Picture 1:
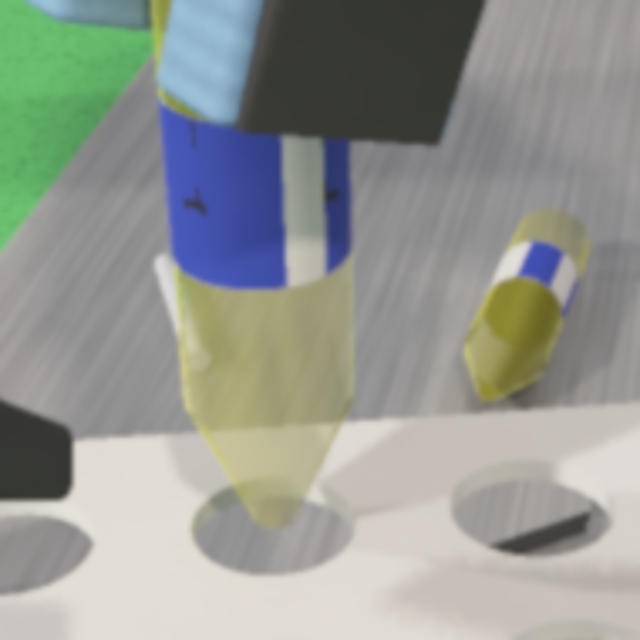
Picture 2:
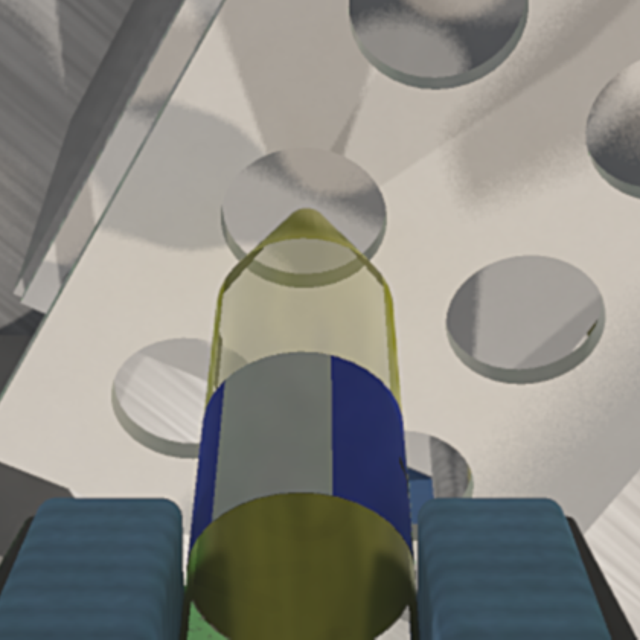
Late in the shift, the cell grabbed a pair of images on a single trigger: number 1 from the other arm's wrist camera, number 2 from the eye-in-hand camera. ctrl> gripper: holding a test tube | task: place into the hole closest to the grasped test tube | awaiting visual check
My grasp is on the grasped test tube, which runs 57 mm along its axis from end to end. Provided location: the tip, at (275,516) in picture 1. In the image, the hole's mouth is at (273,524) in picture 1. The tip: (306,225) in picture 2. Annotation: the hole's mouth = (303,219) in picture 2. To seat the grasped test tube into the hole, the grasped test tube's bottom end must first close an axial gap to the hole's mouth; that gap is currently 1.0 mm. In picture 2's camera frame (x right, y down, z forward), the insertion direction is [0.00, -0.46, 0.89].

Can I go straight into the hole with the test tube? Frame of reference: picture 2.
Yes. It's lined up and straight, so push it straight in.
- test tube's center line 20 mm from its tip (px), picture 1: (266,332)
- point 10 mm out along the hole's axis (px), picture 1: (268,436)
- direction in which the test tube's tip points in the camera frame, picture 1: [0.03, 0.81, 0.59]
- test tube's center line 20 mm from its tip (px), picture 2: (304,361)
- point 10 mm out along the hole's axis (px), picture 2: (302,282)
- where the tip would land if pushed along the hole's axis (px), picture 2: (306,219)
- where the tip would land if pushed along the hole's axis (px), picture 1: (275,525)
